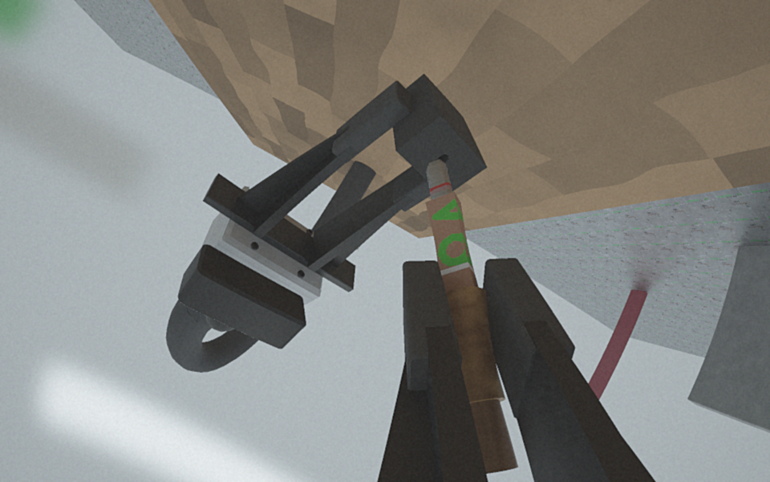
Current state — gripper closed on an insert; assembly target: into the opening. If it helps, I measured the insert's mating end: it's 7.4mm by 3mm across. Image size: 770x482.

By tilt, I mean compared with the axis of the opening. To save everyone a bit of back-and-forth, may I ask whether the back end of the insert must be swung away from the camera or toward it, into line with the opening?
Toward
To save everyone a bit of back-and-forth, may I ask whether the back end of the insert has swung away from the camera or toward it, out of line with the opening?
Away
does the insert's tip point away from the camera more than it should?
no
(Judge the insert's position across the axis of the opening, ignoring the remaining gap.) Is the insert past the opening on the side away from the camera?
No
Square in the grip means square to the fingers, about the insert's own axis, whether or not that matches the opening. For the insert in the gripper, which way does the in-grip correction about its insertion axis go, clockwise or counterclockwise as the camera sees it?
clockwise
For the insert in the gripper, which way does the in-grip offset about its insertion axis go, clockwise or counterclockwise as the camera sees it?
counterclockwise
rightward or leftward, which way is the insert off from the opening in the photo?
leftward
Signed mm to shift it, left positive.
-2.1 mm
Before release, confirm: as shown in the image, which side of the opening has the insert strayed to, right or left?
Left
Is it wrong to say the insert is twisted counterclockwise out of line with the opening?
Yes
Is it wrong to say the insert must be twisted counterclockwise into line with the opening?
No
